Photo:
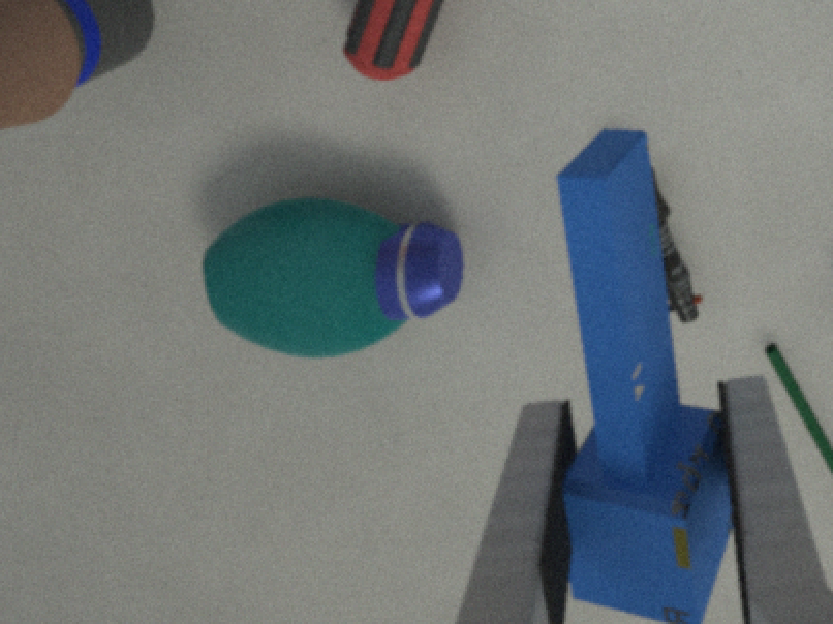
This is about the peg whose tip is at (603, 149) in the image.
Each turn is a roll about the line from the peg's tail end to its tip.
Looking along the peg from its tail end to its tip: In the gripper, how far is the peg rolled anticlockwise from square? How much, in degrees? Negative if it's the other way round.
+21
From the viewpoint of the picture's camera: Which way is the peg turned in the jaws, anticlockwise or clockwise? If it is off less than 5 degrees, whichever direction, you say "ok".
clockwise
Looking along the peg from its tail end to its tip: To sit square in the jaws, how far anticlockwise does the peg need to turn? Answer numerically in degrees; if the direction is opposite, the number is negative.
-21
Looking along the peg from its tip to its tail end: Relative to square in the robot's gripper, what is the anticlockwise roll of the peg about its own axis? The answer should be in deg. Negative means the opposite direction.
-21
